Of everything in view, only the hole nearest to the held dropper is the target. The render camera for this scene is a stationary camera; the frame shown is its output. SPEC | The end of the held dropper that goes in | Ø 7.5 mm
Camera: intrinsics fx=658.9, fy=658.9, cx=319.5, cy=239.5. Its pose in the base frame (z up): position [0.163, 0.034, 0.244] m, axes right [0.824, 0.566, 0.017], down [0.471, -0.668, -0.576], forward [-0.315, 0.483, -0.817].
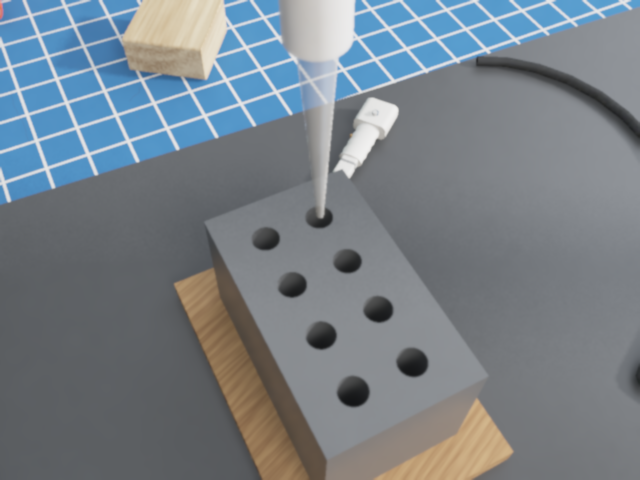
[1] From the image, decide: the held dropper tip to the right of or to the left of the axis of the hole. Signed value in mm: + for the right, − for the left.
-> -1
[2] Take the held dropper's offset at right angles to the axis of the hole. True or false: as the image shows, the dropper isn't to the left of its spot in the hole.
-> False
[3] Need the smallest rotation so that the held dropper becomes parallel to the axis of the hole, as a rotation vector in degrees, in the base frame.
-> [-2, 0, 0]
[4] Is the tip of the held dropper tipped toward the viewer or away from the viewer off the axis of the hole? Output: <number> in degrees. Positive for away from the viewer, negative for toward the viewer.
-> 1
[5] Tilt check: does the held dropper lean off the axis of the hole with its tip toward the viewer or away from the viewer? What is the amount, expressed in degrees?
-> 1° away
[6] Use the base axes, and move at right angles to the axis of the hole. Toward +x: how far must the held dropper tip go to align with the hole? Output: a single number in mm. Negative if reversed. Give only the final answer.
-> 0
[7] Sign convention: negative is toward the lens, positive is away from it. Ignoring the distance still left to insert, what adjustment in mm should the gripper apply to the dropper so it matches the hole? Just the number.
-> 2
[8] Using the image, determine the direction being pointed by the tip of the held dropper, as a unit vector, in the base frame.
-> [0.01, 0.04, -1.00]
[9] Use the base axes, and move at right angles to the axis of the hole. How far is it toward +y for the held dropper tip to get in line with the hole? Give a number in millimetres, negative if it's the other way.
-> 2
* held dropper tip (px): [319, 215]
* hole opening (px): [321, 335]
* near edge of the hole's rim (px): [320, 349]
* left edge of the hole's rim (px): [305, 334]
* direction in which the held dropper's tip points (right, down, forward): [0.01, 0.56, 0.83]
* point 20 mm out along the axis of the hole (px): [322, 303]
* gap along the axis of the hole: 63 mm
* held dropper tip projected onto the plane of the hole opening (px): [316, 339]
